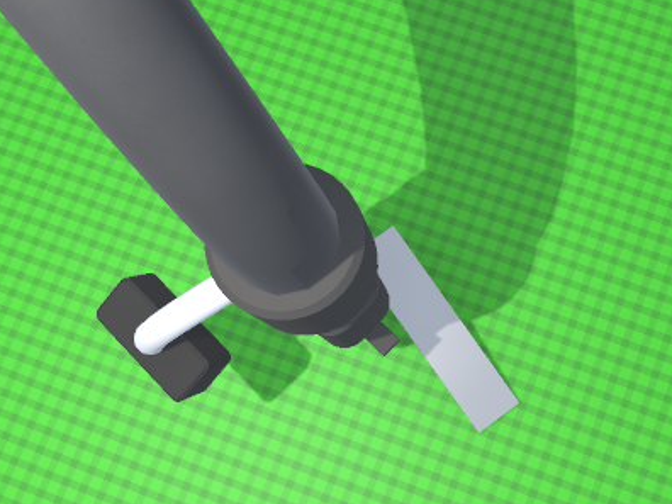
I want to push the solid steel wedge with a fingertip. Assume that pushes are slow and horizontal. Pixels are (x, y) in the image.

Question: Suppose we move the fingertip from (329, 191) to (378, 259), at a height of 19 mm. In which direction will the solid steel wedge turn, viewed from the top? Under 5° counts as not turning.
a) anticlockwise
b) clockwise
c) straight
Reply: c
